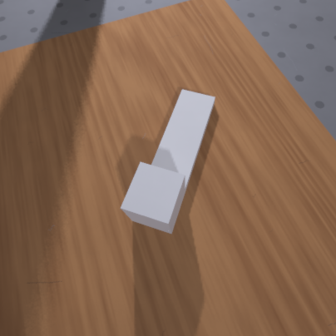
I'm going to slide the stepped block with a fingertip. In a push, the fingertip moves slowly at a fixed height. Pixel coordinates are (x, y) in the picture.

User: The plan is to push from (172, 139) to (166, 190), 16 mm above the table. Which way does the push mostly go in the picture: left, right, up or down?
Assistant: down

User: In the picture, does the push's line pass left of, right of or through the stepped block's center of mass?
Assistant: Through it

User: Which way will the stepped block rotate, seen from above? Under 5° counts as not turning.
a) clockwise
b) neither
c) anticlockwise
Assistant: b
